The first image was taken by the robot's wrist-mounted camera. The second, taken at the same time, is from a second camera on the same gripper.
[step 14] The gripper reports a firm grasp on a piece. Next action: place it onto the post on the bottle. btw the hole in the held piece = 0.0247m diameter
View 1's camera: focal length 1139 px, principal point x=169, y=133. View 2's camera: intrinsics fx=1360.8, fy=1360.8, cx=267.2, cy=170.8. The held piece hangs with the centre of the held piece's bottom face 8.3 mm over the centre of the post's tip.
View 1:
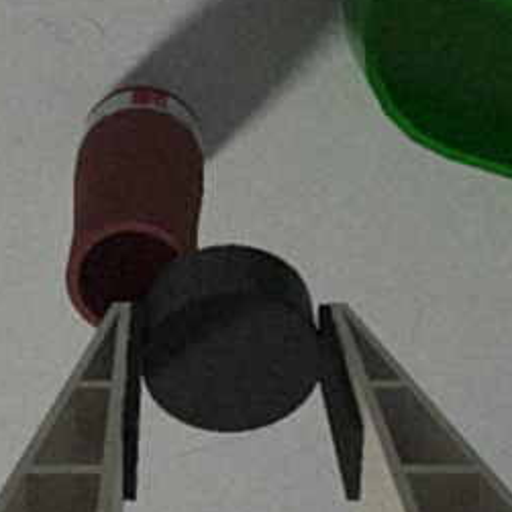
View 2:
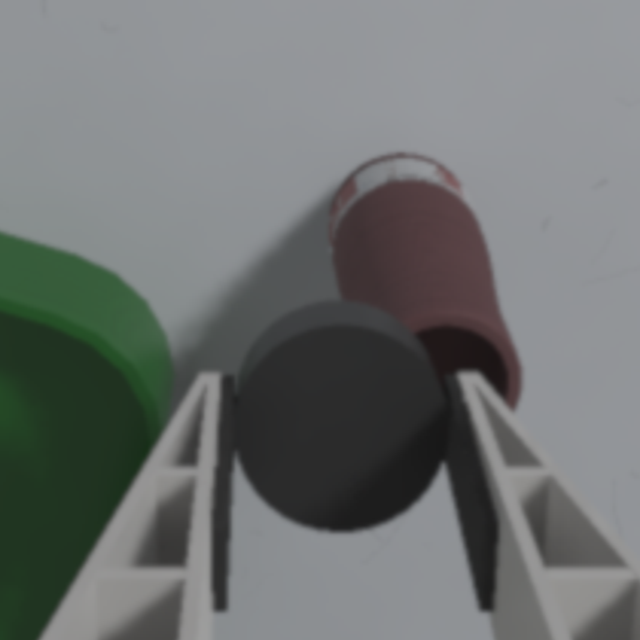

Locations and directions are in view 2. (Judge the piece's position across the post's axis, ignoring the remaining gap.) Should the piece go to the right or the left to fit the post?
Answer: It should go to the right.
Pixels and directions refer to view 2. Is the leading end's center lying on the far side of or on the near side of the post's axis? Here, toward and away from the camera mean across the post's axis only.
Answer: Near side
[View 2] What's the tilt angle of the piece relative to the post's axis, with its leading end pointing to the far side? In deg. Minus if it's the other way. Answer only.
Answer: +9
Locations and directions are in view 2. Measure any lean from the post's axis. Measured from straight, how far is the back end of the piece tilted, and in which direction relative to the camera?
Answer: 9°, toward the camera
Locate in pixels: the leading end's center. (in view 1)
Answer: x=227, y=312
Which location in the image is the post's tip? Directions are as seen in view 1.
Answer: x=132, y=280
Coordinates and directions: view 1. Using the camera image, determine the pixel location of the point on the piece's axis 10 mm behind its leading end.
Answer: x=230, y=350
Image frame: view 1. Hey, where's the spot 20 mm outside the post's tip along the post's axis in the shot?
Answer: x=128, y=336
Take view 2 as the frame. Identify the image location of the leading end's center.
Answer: x=336, y=398
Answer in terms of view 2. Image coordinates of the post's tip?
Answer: x=444, y=384
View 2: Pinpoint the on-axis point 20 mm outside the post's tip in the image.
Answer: x=462, y=451
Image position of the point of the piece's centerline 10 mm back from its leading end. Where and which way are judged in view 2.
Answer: x=339, y=421
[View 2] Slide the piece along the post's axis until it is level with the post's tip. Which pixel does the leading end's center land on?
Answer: x=333, y=372
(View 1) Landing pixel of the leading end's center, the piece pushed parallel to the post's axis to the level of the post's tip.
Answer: x=225, y=290
